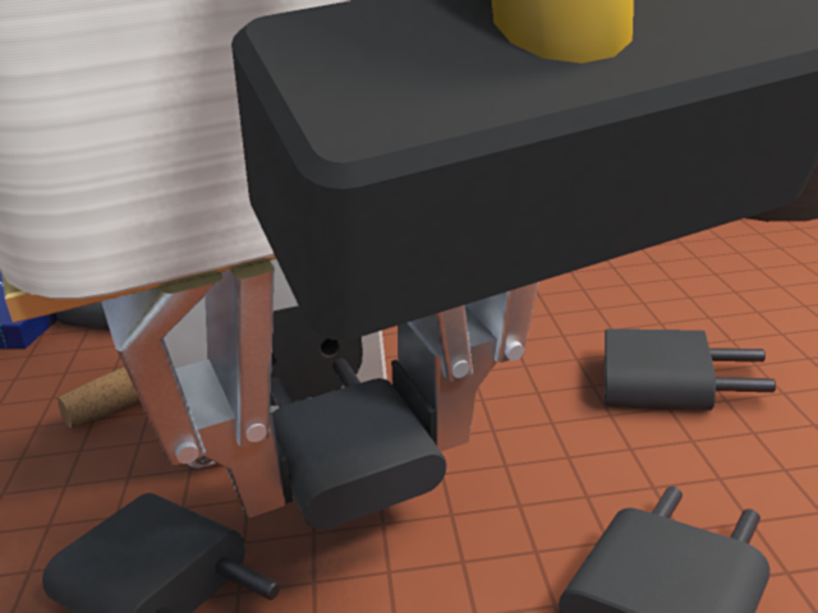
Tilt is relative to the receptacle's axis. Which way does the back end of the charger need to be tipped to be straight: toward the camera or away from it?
The back end needs to be tipped toward the camera.

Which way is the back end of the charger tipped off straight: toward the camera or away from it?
The back end is tipped away from the camera.

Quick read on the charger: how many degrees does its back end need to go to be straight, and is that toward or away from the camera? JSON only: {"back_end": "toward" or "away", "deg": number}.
{"back_end": "toward", "deg": 10}

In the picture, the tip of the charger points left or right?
left

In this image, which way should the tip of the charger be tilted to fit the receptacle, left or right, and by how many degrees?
Right, 4 degrees
